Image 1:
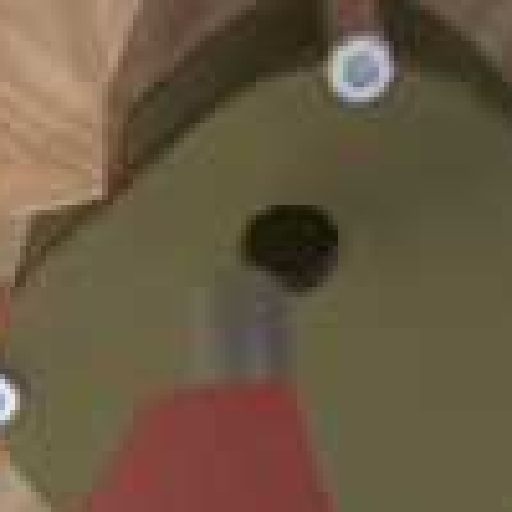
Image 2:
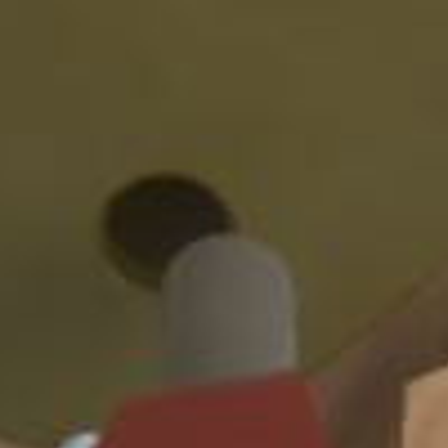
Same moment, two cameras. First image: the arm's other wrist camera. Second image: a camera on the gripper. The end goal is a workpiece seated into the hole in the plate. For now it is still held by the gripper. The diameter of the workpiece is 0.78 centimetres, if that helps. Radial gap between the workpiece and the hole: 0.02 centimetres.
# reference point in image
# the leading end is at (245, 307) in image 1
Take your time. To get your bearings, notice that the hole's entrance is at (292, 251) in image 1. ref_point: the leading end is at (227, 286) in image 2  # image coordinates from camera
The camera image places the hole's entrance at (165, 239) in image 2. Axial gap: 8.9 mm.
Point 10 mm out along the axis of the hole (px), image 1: (295, 302)
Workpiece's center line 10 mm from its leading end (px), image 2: (226, 364)
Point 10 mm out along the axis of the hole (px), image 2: (160, 309)
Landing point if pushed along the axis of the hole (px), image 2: (227, 225)
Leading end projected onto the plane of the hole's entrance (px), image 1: (245, 261)
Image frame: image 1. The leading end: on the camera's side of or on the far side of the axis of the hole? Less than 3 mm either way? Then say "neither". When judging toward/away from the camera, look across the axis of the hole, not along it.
neither
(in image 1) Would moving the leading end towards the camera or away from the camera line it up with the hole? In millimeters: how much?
1 mm towards
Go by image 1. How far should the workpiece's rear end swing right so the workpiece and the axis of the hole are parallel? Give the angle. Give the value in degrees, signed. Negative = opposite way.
0
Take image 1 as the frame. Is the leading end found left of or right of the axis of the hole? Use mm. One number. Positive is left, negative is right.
4
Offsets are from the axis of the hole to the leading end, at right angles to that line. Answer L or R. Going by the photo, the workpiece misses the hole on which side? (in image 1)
L
